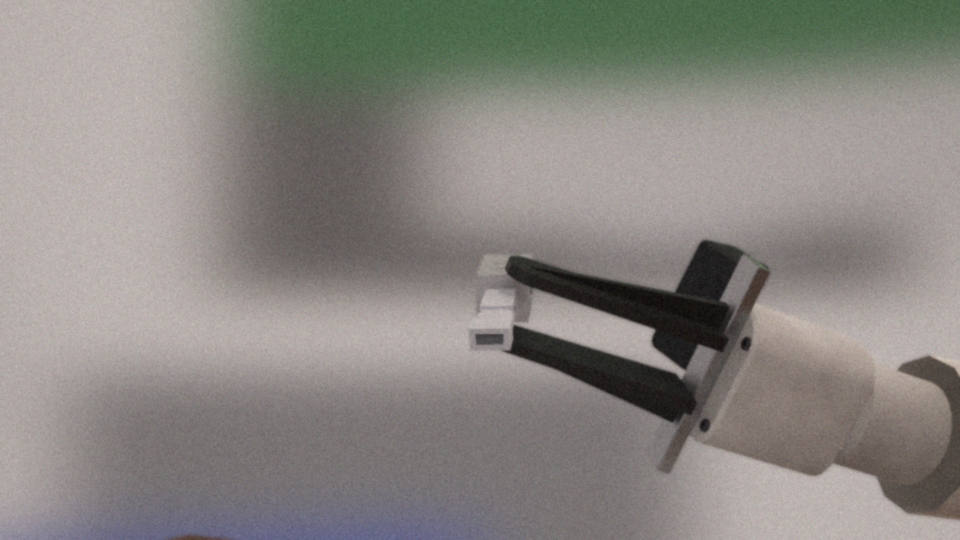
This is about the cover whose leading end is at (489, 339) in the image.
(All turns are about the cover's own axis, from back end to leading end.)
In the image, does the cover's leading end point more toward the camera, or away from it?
Toward
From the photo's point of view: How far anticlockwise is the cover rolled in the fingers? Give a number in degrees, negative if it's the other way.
24
